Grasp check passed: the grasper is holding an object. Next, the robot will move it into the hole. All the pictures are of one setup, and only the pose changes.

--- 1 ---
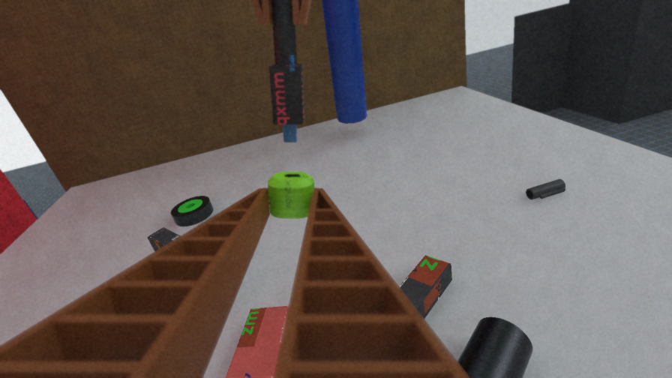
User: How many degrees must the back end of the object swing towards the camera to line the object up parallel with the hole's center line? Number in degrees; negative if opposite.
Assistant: 0
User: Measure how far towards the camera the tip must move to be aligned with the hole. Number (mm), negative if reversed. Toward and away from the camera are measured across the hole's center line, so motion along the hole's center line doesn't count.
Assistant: 0.0
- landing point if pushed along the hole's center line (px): (292, 175)
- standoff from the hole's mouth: 14.1 mm

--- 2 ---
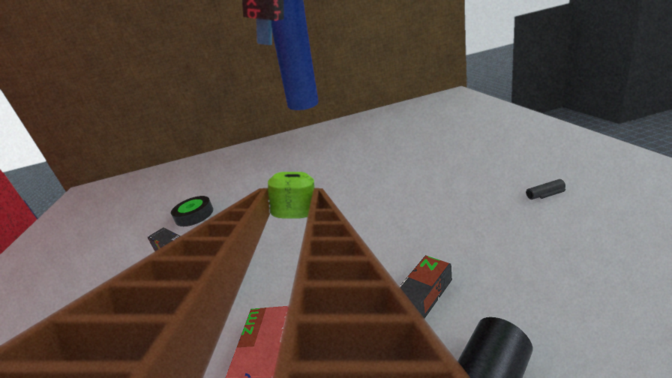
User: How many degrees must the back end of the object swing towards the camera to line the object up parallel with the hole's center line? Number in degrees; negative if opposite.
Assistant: -6
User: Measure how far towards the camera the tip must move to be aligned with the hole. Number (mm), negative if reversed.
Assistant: -6.3
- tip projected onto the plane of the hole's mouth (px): (275, 182)
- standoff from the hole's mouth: 49.2 mm

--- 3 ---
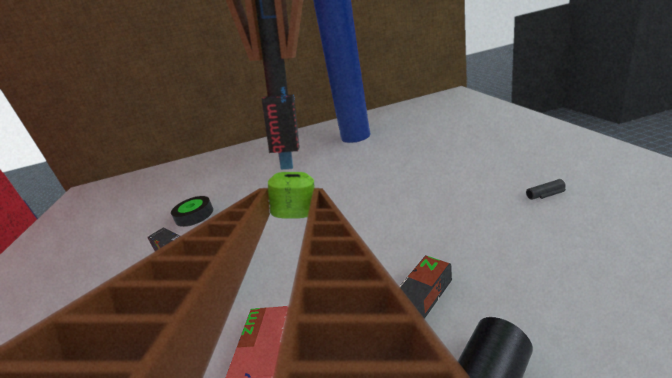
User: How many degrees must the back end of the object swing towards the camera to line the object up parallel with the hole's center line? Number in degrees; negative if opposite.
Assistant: 4
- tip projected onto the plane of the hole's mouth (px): (287, 175)
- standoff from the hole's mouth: 3.0 mm

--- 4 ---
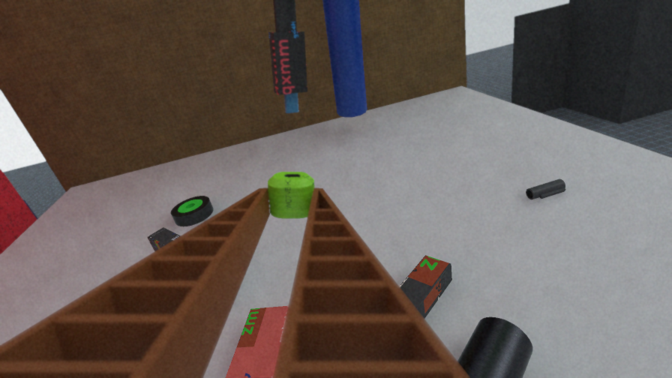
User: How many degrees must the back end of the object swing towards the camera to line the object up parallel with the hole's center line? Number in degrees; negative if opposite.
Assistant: -1
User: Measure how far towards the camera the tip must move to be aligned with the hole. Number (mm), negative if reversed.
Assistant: 3.6
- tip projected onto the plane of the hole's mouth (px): (295, 172)
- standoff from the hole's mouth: 24.5 mm

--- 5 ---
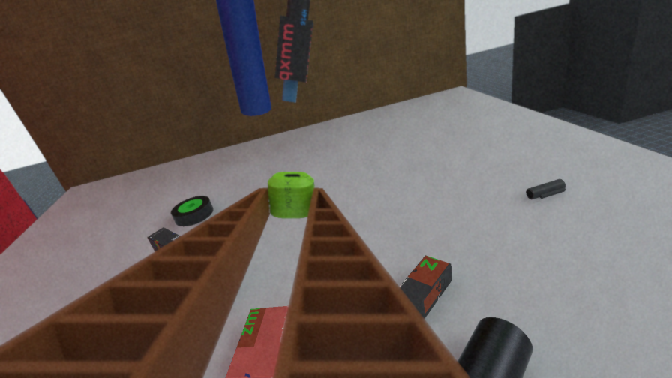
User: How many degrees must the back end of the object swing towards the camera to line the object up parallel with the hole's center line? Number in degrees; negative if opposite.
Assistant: 7
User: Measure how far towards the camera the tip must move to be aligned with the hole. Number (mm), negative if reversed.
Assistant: 1.7
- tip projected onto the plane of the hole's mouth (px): (293, 173)
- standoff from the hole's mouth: 29.1 mm

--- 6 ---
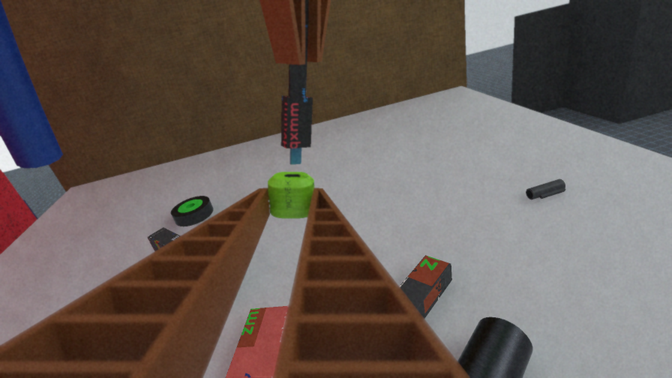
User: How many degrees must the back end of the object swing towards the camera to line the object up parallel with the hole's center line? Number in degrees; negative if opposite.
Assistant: 6
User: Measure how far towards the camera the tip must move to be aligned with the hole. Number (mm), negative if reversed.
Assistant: 11.2
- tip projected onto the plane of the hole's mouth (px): (295, 165)
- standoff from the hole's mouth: 0.7 mm

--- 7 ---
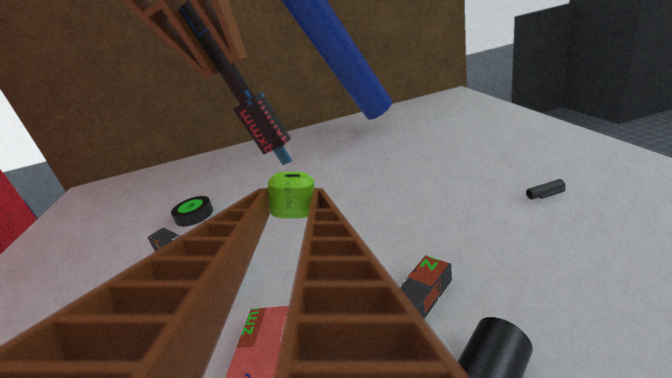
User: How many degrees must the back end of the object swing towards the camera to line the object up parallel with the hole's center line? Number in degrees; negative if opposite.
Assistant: 6
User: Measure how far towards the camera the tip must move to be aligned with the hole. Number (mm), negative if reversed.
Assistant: 1.5
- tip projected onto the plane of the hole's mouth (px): (288, 174)
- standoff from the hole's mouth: 4.9 mm

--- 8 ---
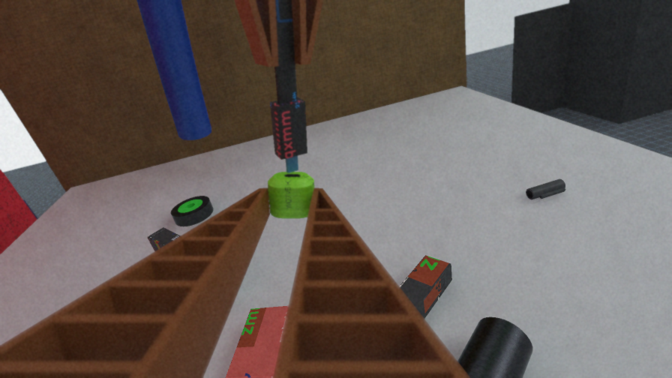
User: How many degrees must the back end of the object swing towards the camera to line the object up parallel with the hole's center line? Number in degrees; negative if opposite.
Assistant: -6
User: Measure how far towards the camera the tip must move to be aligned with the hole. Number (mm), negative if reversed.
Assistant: -0.1
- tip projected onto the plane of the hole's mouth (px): (292, 175)
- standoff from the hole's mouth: 2.0 mm
